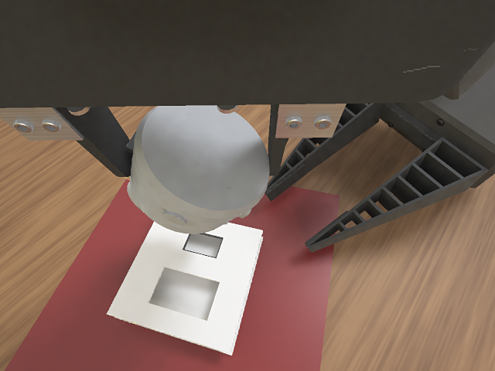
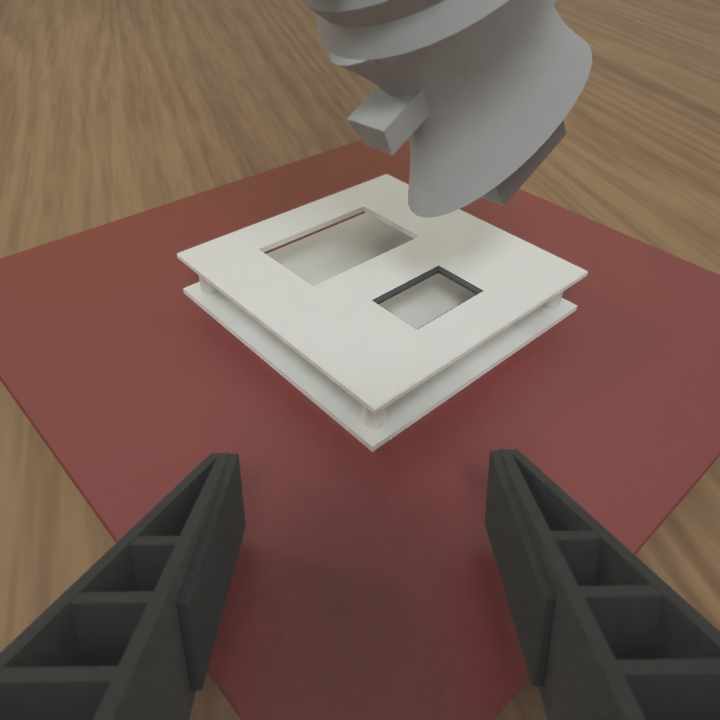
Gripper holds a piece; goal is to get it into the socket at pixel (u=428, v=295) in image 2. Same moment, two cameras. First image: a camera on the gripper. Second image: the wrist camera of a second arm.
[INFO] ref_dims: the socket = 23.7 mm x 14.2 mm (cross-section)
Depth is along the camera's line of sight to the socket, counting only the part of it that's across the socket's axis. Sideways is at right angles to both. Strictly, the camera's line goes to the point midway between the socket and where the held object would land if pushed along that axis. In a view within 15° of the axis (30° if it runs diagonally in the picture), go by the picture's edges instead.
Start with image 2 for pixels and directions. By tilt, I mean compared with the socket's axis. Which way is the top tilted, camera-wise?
Toward the camera.
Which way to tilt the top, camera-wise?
Away from the camera.
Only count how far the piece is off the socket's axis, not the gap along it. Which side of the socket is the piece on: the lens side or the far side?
the far side
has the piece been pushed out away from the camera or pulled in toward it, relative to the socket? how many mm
pushed out away from the camera, 11.8 mm
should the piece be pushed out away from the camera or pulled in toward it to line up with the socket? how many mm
pulled in toward the camera, 11.8 mm
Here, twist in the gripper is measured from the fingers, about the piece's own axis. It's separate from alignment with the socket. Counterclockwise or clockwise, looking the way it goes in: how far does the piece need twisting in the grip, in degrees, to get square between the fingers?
counterclockwise, 20 degrees
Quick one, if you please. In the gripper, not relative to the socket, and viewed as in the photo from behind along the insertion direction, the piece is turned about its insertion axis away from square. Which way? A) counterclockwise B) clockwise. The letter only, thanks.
B
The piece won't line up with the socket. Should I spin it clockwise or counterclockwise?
Spin it 2° counterclockwise.
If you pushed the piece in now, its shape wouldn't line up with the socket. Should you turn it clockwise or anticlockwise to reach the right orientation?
Turn it anticlockwise.
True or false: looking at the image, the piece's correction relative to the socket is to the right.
False
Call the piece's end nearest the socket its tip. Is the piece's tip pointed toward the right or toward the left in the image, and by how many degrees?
Toward the right, 22°
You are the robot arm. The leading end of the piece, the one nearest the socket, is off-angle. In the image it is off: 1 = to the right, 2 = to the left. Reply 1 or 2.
1
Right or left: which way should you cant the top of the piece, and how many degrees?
Right, 22 degrees
